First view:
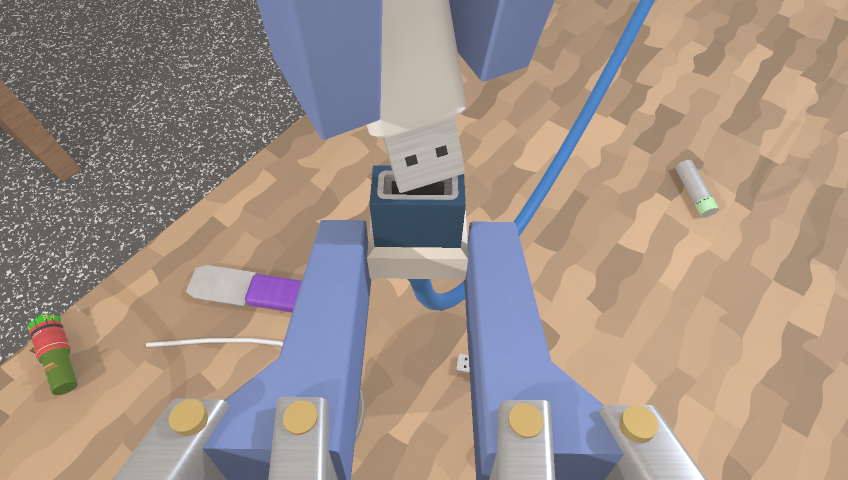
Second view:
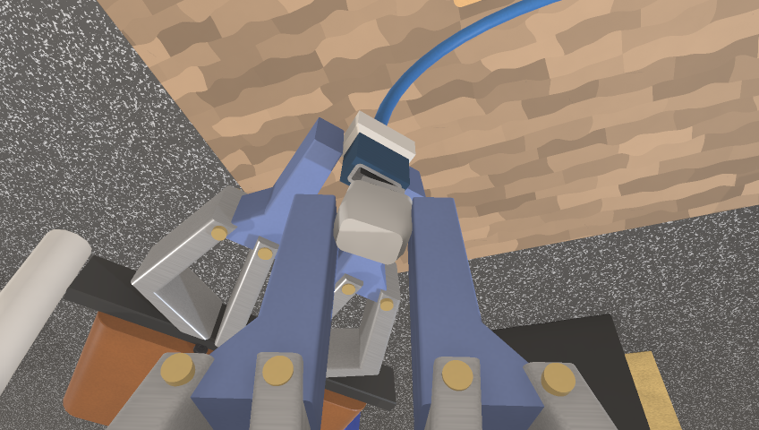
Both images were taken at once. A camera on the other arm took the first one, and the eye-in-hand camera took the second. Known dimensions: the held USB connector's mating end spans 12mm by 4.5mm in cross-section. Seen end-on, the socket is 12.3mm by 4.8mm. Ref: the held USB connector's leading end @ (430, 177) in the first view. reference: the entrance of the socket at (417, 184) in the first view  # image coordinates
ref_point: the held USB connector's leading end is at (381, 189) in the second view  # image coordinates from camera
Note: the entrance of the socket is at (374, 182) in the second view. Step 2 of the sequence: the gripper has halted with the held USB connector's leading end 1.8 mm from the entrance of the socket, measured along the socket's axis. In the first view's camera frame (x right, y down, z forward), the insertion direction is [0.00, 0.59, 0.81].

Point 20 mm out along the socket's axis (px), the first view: (417, 94)
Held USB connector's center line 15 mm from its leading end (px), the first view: (411, 99)
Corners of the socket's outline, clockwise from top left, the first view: (384, 174), (451, 175), (452, 195), (383, 194)
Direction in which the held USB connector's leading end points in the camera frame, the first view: [0.21, 0.76, 0.62]
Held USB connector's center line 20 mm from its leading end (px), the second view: (375, 214)
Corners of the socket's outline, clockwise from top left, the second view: (359, 166), (398, 186), (389, 198), (350, 178)
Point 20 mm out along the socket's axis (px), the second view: (372, 231)
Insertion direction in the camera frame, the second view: [0.03, -0.63, 0.78]
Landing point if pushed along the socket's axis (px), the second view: (381, 186)
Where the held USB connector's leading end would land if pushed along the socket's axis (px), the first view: (429, 184)
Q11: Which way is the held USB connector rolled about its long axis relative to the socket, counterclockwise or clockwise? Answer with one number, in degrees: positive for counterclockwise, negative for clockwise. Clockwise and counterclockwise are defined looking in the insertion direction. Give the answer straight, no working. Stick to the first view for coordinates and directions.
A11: 15.1
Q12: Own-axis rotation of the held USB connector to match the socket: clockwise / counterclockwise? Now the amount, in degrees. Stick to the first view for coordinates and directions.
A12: Clockwise, 15.1°
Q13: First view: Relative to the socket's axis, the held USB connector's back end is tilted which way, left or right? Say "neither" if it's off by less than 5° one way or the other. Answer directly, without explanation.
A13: Left
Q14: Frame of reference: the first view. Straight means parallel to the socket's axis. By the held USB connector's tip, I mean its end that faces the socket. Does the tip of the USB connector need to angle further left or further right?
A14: Further left
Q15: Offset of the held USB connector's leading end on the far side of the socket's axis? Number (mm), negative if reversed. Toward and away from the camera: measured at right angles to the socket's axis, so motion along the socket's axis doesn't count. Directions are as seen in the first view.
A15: 0.1
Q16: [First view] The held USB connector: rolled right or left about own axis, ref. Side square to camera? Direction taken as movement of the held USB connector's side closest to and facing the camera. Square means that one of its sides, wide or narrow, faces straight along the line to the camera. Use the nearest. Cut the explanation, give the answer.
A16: Right
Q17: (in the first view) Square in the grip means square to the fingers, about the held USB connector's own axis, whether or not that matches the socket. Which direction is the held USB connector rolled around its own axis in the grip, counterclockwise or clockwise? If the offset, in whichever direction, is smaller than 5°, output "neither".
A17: Clockwise
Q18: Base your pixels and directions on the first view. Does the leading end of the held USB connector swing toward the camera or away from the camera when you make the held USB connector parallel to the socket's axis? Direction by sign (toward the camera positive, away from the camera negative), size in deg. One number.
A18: -15.0
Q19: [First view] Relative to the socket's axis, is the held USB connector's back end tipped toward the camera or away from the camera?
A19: Away
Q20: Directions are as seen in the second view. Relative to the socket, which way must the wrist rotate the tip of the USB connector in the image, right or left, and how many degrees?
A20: Left, 3.6 degrees
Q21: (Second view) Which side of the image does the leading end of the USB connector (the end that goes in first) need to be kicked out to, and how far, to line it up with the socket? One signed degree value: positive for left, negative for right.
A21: 3.6°
